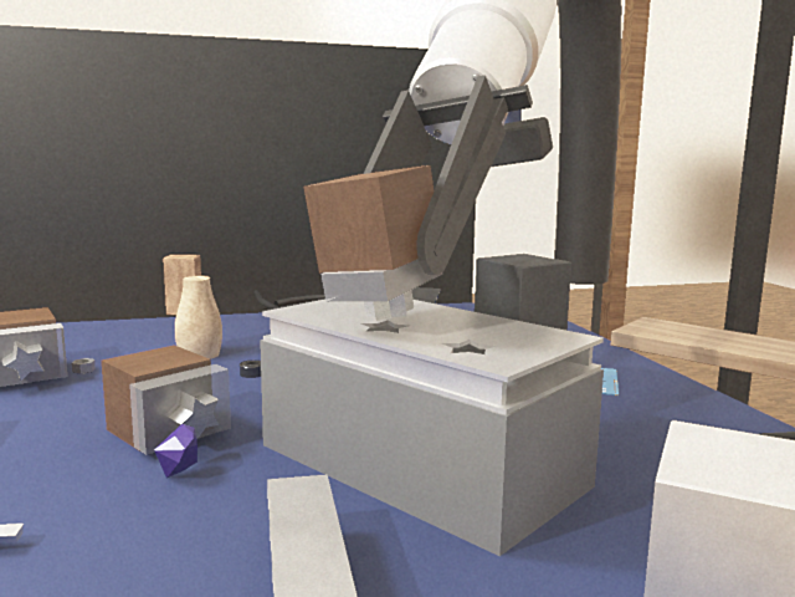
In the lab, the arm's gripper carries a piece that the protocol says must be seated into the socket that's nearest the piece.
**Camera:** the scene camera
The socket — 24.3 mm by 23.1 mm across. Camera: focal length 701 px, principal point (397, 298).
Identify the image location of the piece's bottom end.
(390, 314)
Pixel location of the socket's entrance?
(384, 326)
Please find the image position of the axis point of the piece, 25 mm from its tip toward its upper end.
(382, 260)
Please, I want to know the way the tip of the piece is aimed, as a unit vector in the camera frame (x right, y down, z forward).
[0.15, 0.96, 0.21]
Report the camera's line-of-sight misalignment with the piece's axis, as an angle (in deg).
76.4
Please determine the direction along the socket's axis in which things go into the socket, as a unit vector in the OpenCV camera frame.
[-0.01, 0.98, 0.21]
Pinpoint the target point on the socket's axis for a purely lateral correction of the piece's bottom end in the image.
(384, 314)
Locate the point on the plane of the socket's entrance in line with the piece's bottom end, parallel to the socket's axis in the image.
(390, 326)
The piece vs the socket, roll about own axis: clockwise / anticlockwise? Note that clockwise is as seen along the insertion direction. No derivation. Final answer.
anticlockwise
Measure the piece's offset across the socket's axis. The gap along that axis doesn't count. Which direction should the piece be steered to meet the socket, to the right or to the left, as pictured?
It should be steered to the left.
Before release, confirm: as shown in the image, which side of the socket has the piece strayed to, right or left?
Right
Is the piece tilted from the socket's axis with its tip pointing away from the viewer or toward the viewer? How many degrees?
0.3° away
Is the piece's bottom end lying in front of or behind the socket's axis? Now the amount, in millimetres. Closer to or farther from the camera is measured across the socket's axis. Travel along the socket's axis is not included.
Hard to tell from this view: probably between 2.0 mm in front and 8.0 mm behind. I'd look again from closer, or from another side.
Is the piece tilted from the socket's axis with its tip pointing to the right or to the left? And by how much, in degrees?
9.7° right
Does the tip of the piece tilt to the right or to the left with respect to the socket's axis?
right
